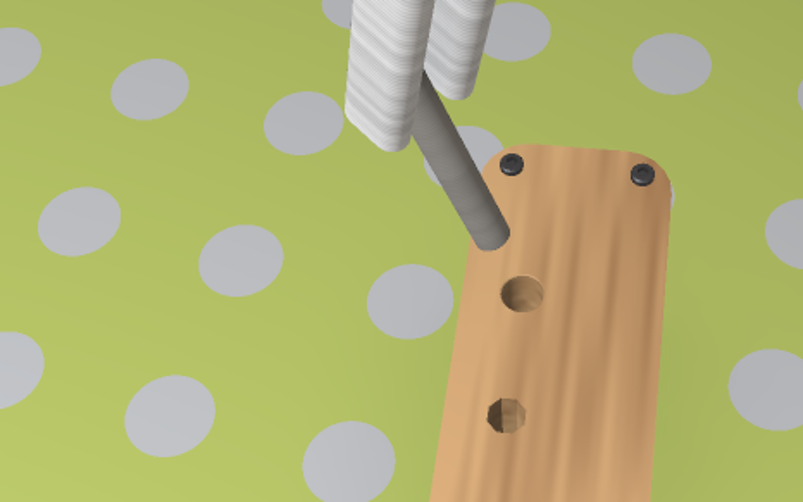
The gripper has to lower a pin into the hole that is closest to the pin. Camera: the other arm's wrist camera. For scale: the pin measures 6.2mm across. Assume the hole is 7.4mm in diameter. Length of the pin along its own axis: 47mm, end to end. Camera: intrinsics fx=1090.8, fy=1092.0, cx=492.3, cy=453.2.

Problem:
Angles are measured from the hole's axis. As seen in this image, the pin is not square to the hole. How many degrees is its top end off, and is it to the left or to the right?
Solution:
19 degrees, to the left
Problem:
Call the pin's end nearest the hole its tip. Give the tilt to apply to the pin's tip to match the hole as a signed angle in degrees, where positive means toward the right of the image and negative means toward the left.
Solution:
-19°
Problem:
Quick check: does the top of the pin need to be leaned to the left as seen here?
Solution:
No.
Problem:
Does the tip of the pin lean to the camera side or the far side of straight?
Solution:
It leans to the camera side, by 8°.
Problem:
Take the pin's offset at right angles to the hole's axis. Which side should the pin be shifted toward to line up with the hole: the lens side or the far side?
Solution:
the lens side
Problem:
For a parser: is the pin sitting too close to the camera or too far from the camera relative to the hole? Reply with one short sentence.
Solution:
It is too far from the camera.
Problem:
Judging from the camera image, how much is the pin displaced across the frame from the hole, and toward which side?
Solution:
4.4 mm toward the left
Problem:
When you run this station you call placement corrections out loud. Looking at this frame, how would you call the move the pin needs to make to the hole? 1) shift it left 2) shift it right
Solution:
2
